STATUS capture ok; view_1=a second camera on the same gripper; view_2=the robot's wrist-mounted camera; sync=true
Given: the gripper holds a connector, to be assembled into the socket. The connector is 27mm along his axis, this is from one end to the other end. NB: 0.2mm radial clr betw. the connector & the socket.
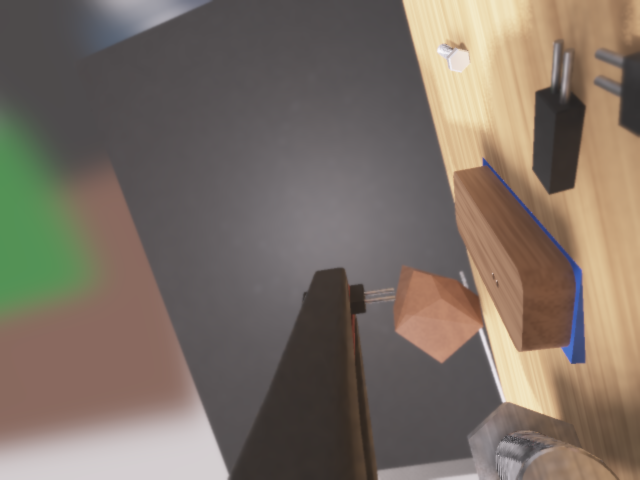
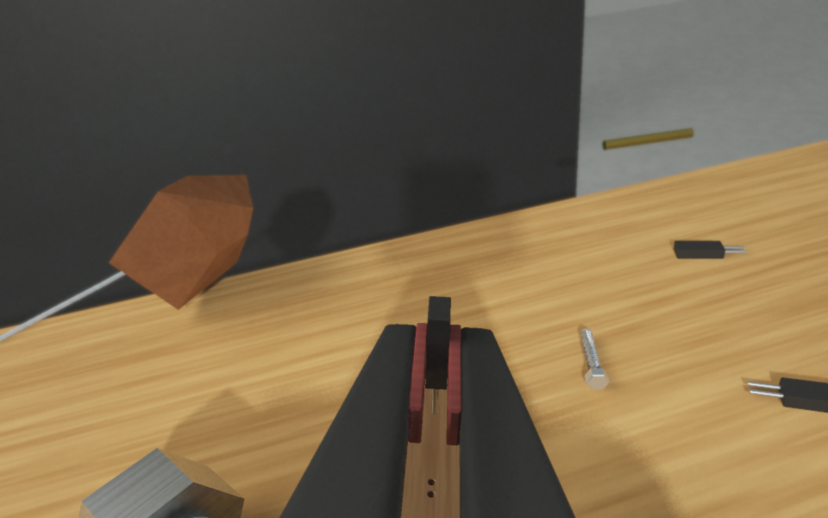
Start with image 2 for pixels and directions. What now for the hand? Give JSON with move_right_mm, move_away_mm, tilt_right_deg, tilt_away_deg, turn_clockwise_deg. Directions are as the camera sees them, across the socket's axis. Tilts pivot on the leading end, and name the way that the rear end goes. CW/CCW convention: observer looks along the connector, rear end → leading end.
{"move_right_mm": -0.1, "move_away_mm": -0.1, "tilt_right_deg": 0, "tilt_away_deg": 0, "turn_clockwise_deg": 0}
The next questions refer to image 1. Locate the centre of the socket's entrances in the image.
(495, 280)
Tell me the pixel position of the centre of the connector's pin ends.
(394, 293)
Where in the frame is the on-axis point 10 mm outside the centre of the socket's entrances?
(458, 285)
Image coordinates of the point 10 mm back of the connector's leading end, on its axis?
(360, 298)
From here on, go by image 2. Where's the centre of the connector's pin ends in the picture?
(435, 406)
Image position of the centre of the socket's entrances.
(431, 487)
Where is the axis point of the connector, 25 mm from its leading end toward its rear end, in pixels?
(439, 315)
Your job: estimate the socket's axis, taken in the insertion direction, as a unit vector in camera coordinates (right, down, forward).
[-0.01, 0.86, 0.51]
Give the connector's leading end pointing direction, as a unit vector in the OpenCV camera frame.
[-0.01, 0.86, 0.51]
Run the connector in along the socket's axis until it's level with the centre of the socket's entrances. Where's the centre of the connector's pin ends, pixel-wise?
(431, 487)
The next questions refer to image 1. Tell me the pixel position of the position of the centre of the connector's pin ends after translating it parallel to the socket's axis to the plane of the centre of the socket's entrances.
(495, 279)
